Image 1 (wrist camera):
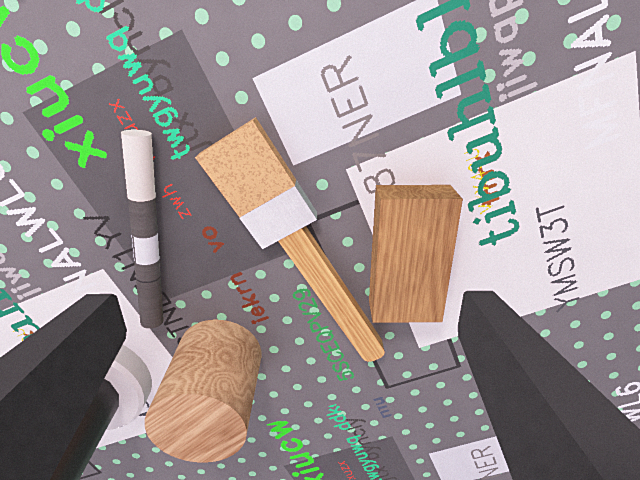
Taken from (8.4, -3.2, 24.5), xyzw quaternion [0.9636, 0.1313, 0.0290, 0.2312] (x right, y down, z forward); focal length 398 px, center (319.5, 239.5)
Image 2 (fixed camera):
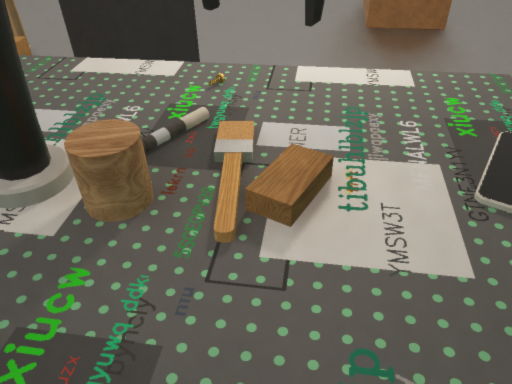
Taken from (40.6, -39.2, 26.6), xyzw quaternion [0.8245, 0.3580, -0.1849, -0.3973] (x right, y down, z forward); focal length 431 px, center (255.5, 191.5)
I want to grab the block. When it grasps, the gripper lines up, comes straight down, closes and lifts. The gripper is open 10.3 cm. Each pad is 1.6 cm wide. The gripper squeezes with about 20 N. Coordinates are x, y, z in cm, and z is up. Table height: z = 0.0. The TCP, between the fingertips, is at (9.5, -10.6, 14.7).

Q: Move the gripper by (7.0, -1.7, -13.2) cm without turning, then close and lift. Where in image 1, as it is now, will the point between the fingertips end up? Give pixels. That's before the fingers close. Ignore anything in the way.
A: (406, 229)

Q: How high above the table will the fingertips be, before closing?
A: 1.5 cm

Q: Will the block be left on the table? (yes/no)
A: no

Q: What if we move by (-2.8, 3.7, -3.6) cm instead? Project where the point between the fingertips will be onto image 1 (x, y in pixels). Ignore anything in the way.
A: (242, 140)

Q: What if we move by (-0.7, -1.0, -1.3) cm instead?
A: (266, 304)

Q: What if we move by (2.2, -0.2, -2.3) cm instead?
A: (351, 291)

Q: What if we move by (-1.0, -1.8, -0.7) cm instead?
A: (250, 333)
